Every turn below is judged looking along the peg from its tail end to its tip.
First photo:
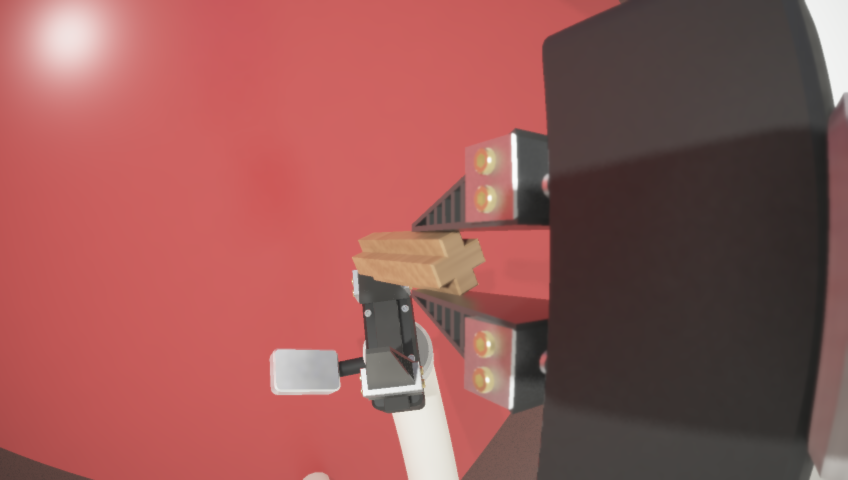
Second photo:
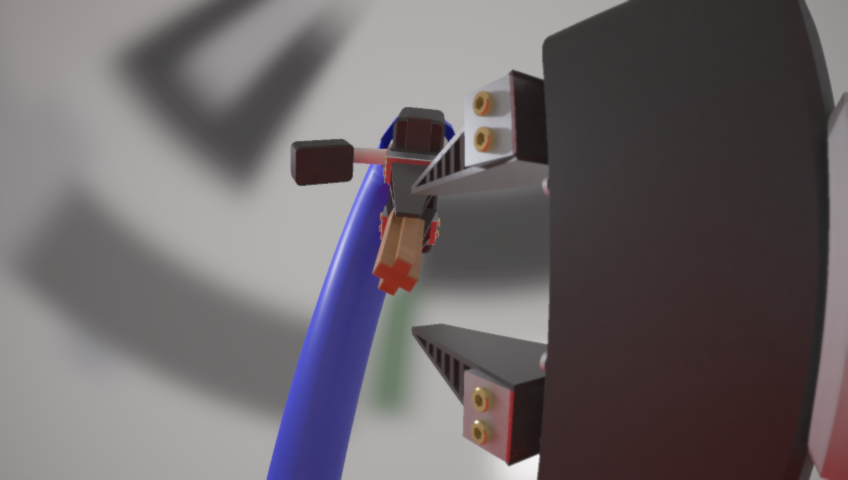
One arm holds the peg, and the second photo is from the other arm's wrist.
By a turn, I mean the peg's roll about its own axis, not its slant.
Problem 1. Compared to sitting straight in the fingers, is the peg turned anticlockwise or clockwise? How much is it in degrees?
Anticlockwise, 24 degrees
